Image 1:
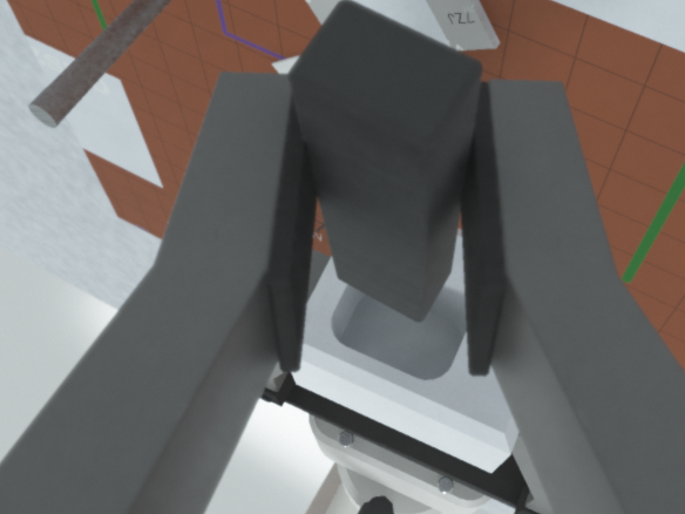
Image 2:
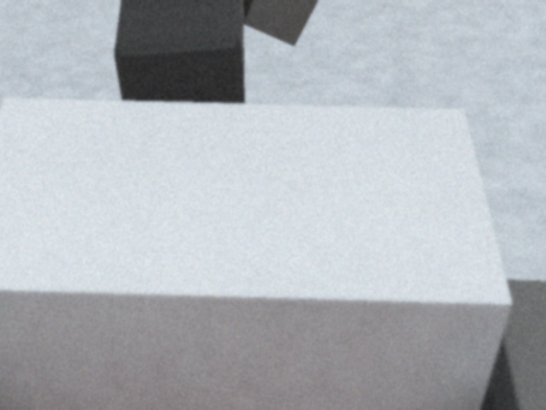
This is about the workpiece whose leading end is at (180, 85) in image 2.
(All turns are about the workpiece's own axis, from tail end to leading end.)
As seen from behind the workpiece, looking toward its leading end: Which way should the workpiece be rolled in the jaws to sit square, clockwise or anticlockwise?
anticlockwise

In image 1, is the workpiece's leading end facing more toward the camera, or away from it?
away

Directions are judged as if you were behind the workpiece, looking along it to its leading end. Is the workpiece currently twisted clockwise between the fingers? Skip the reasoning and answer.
yes
